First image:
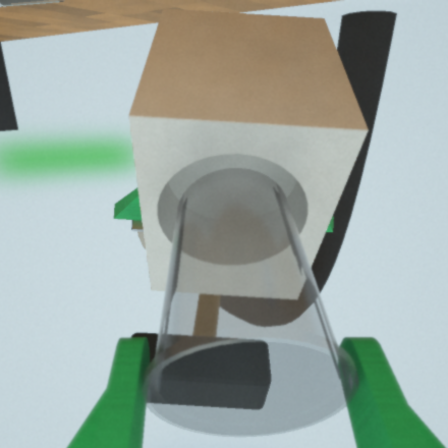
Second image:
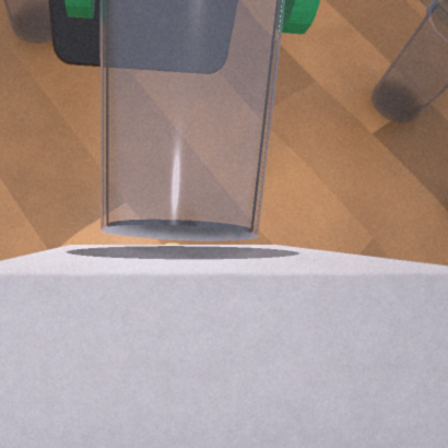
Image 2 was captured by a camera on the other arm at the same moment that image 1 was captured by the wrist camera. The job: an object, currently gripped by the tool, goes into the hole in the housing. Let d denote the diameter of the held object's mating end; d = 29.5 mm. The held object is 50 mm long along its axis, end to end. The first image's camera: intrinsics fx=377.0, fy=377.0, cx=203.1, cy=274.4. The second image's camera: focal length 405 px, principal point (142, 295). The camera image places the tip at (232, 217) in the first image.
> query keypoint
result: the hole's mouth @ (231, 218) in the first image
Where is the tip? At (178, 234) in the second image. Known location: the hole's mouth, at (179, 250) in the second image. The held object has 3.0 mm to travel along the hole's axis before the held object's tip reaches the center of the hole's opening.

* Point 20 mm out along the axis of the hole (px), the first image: (231, 275)
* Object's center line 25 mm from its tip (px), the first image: (238, 288)
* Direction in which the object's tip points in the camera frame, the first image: [0.00, -0.73, 0.69]
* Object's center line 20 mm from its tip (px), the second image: (184, 126)
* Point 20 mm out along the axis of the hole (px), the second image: (181, 136)
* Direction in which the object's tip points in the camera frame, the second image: [-0.05, 1.00, 0.06]
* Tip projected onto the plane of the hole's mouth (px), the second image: (178, 250)
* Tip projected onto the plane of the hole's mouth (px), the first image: (232, 209)

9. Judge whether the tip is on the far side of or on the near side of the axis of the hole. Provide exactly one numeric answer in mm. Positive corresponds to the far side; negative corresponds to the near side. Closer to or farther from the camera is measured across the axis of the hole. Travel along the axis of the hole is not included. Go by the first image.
-3

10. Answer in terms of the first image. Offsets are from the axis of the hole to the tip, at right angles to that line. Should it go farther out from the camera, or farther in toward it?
Farther out from the camera, 3 mm.

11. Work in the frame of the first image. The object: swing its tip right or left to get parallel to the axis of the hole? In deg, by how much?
Right, 3.3°

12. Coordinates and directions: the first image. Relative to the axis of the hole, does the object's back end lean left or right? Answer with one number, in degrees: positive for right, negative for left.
+3.3

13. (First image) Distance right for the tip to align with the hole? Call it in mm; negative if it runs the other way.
0

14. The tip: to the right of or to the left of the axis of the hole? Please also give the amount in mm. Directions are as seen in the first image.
0 mm

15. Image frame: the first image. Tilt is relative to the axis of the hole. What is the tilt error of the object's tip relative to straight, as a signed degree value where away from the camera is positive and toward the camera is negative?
+5.4°

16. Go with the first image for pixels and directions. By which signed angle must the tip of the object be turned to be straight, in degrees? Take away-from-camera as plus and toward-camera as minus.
-5.4°

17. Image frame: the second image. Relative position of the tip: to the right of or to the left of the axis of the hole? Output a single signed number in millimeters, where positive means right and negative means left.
0
